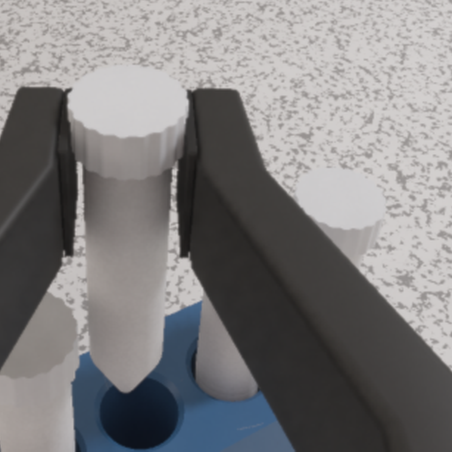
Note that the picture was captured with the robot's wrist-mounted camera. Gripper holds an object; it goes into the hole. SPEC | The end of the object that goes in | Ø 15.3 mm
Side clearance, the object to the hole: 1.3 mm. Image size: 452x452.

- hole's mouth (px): (139, 408)
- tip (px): (125, 384)
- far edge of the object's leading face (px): (125, 376)
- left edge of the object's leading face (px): (116, 384)
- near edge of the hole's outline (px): (138, 446)
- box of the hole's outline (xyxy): [99, 373, 178, 446]
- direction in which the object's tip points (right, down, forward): [0.00, 0.80, 0.60]
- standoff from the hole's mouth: 7.9 mm
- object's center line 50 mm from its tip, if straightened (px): (127, 223)
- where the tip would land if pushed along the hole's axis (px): (125, 404)
